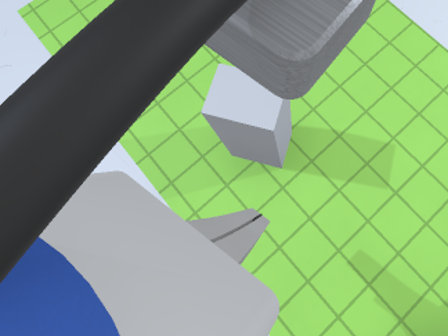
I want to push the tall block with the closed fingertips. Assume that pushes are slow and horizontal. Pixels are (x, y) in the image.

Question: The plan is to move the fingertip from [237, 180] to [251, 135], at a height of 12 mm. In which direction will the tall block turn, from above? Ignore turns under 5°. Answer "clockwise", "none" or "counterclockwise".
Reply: clockwise
